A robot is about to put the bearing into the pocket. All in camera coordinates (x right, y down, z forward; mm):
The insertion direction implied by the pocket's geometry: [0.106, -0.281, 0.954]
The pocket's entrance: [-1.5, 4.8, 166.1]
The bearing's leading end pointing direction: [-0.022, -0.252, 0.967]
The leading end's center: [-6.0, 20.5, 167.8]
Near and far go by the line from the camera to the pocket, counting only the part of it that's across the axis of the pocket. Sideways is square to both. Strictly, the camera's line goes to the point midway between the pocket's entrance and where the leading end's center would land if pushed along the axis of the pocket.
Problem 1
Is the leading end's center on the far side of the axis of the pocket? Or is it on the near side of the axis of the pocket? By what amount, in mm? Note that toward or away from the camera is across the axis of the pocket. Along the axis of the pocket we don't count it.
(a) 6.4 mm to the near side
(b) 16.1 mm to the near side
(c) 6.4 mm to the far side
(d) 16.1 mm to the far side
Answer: d
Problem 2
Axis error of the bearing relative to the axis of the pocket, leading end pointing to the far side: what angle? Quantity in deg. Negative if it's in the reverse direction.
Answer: 4.1
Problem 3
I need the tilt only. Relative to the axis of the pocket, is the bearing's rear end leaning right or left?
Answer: Right
